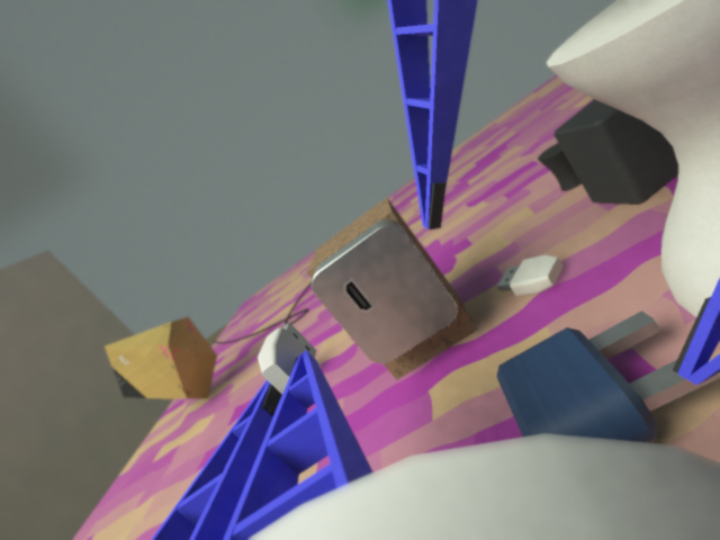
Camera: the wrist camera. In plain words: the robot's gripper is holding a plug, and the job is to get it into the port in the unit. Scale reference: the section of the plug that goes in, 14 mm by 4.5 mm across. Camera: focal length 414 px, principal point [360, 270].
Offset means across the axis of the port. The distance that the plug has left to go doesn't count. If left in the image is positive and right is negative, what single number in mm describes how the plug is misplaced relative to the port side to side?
+19.0 mm
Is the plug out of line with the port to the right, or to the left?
left
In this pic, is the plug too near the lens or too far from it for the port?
Too far
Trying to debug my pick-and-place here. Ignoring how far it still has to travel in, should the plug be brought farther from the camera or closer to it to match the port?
Closer
